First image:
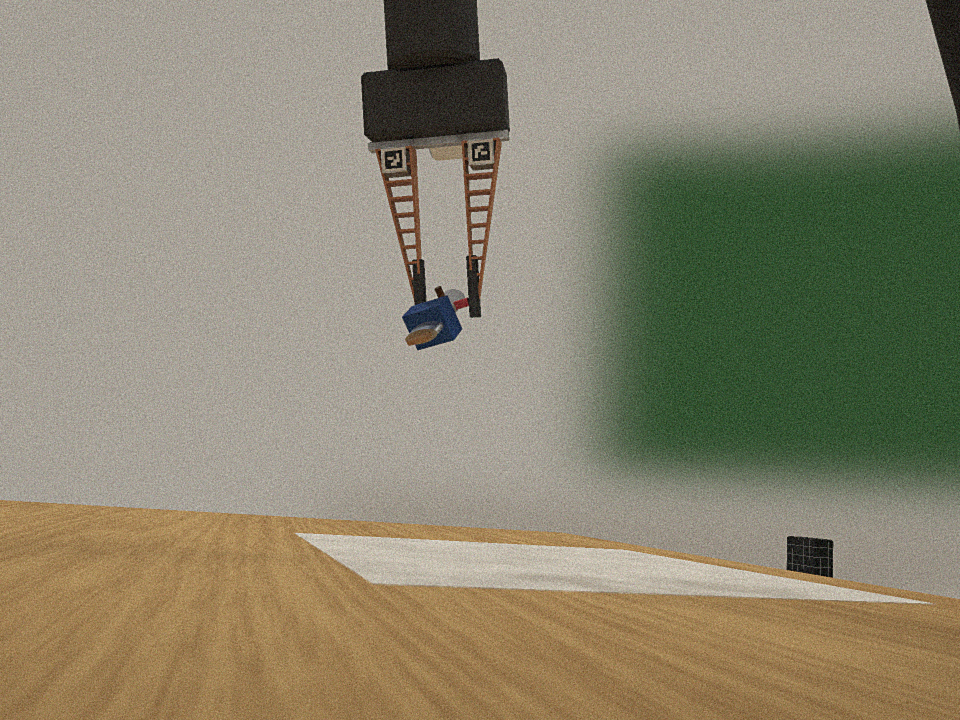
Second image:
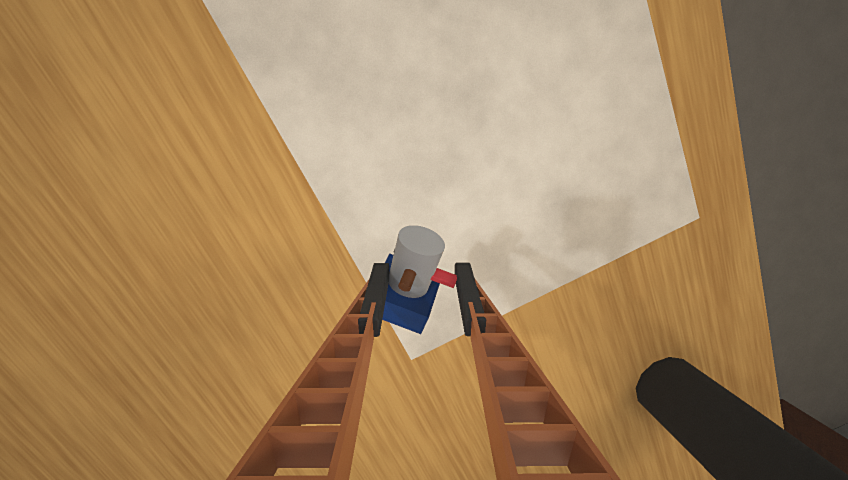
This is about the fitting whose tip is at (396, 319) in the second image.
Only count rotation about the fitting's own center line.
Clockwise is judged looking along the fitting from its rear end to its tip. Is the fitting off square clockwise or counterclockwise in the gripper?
clockwise
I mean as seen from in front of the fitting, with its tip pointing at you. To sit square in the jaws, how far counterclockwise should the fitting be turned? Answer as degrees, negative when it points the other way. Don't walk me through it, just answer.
-17
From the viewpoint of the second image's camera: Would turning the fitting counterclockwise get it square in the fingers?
yes
